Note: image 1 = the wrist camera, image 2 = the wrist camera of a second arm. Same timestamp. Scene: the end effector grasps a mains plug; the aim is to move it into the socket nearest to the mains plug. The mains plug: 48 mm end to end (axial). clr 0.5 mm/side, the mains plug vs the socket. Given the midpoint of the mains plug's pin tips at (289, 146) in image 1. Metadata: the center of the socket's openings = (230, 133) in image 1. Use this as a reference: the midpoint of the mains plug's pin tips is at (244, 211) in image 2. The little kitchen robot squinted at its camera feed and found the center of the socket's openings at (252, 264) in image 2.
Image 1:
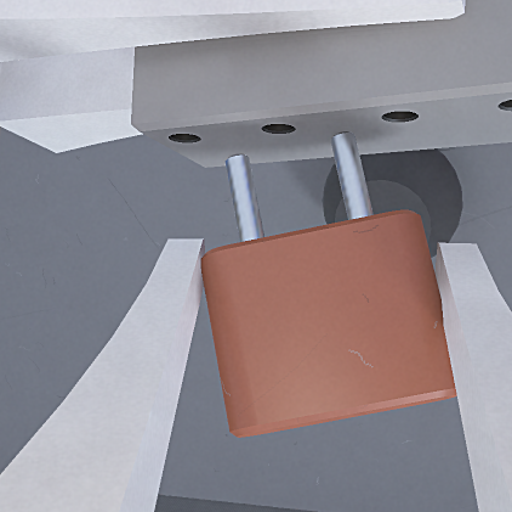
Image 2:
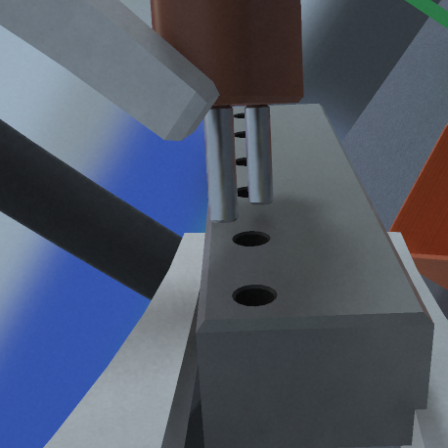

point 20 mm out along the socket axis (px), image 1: (226, 240)
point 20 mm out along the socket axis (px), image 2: (248, 133)
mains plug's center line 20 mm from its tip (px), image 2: (238, 85)
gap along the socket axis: 3.7 mm
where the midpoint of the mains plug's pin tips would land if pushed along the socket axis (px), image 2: (245, 232)
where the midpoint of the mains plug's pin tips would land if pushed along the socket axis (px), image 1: (289, 126)

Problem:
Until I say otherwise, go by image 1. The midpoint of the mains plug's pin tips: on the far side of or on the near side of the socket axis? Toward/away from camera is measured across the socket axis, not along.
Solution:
near side

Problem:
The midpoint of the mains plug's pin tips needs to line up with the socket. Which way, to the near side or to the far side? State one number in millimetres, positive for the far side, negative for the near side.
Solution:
5.6

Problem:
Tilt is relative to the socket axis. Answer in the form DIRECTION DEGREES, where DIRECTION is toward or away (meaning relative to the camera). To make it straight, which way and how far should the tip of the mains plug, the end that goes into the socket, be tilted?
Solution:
toward 6

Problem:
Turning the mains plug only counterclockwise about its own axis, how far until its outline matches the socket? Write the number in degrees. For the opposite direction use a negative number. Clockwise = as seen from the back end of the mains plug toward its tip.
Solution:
19

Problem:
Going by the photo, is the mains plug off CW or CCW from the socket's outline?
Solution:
It's off 19° CW.

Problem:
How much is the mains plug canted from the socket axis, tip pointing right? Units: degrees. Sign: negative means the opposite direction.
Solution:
-12

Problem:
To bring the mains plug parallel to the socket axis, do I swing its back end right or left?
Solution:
left

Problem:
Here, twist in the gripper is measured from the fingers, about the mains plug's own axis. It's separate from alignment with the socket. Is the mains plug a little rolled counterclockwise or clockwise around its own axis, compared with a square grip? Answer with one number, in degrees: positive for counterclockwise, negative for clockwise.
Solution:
1

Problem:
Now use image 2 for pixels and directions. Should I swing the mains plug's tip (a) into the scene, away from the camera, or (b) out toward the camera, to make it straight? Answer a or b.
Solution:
a

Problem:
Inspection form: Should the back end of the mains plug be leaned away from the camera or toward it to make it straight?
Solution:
The back end should be leaned 14° toward the camera.

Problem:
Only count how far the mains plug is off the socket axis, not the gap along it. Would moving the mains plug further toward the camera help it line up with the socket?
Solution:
Yes

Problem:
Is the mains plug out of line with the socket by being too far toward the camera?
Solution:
No
